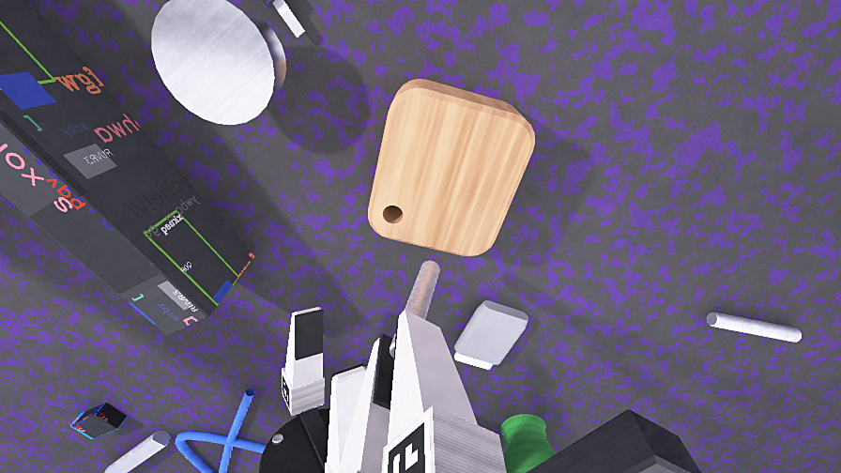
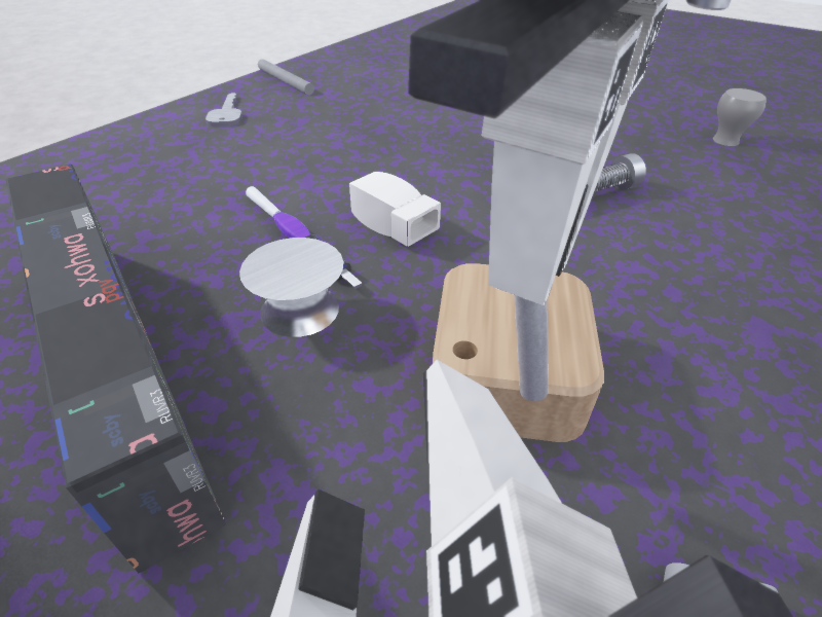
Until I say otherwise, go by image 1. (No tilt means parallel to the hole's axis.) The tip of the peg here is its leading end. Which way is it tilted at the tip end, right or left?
right
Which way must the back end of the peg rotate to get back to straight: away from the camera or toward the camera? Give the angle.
Away from the camera, 3.0°
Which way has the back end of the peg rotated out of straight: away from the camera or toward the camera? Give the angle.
Toward the camera, 3.0°
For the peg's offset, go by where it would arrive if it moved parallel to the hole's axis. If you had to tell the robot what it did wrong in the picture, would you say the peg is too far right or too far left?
I'd say it's too far right.
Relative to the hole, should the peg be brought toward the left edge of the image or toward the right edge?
It should be brought toward the left edge.
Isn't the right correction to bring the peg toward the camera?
Yes
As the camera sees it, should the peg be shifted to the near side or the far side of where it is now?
the near side
